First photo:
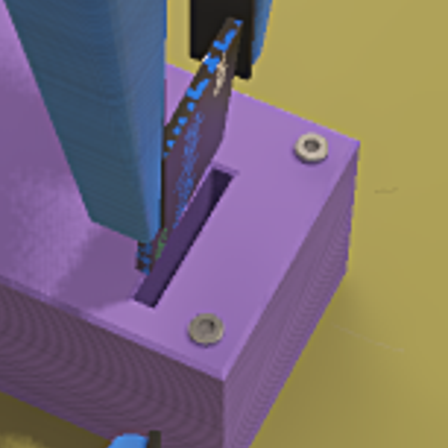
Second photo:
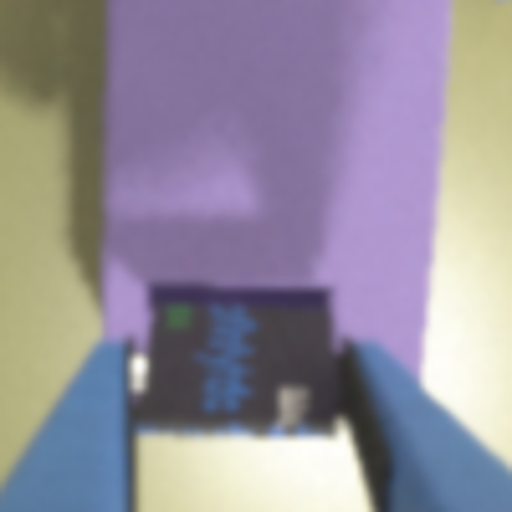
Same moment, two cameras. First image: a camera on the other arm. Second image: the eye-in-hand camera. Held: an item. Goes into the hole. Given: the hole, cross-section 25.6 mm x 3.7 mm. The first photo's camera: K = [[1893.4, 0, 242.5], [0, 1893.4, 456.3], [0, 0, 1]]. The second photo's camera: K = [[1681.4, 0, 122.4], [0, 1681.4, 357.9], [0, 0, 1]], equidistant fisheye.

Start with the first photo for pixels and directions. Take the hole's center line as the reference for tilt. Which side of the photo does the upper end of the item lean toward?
The right.

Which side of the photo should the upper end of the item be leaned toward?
The left.

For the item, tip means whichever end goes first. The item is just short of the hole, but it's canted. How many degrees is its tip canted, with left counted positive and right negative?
+5°

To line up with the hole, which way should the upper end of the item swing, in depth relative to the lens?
Away from the lens

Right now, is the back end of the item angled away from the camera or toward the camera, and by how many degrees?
Toward the camera, 8 degrees
